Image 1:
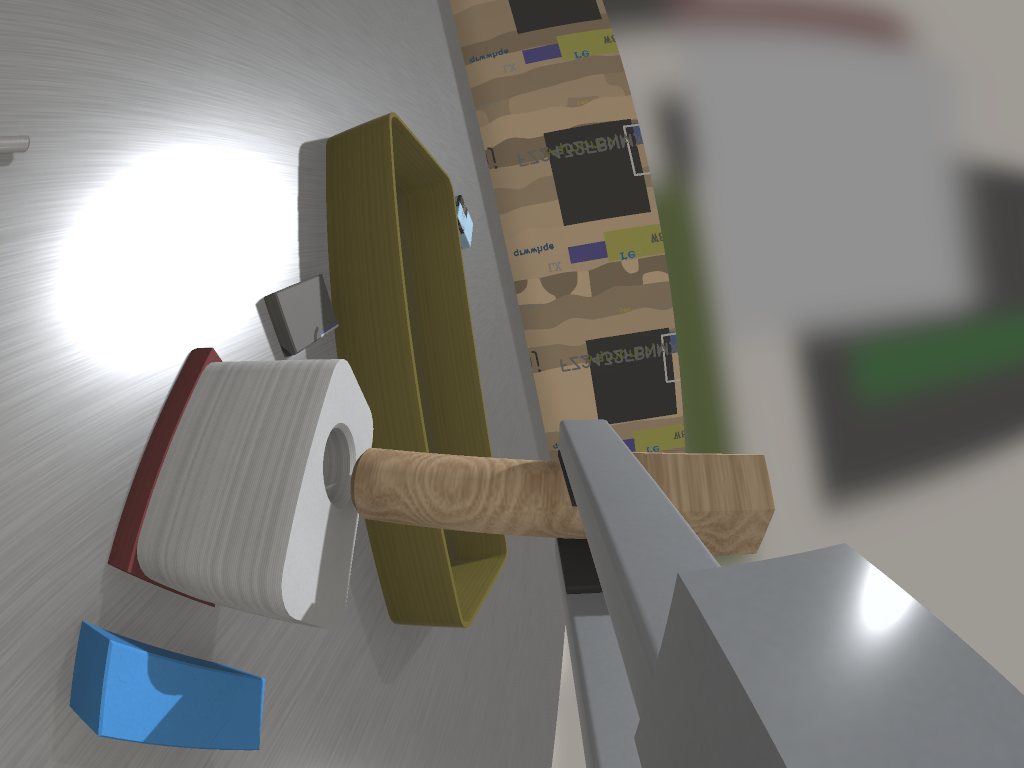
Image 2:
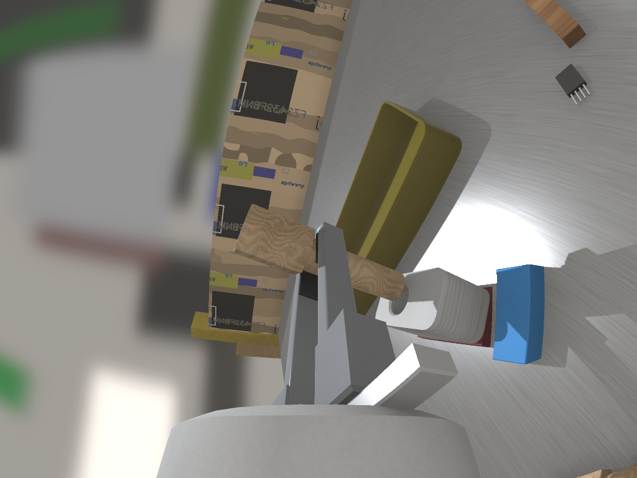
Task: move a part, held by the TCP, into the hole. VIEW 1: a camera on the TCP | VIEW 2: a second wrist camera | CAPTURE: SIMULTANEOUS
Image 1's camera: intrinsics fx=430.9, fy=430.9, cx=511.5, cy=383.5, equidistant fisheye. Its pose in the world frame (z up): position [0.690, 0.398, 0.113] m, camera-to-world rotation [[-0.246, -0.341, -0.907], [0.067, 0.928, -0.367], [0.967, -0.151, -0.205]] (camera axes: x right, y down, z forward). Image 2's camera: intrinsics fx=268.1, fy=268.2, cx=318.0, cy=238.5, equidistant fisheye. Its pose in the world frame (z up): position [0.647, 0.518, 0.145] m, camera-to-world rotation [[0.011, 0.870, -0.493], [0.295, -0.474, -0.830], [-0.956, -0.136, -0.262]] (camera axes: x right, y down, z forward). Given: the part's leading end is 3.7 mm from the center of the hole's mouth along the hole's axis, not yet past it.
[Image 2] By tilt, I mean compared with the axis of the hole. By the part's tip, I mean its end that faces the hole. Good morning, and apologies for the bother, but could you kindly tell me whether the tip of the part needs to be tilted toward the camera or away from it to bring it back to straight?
Toward
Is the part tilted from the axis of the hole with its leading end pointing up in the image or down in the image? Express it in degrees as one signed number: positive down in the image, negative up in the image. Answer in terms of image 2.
-1
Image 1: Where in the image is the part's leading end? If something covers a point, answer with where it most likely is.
(362, 482)
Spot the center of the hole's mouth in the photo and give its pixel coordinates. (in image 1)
(341, 465)
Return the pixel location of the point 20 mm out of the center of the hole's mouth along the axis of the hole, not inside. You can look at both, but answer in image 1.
(416, 469)
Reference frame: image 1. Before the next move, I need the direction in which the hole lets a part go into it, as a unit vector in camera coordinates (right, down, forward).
[-1.00, 0.00, 0.01]
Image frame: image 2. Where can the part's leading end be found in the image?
(397, 287)
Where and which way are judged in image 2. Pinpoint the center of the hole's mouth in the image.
(398, 300)
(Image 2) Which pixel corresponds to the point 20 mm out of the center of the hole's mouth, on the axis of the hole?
(372, 290)
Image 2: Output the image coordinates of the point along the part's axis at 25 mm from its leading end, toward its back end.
(366, 275)
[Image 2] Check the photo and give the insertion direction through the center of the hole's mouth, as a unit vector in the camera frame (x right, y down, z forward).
[0.91, 0.37, 0.19]
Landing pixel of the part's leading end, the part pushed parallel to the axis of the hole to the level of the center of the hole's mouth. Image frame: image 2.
(401, 288)
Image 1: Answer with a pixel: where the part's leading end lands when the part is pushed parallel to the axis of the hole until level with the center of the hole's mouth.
(349, 481)
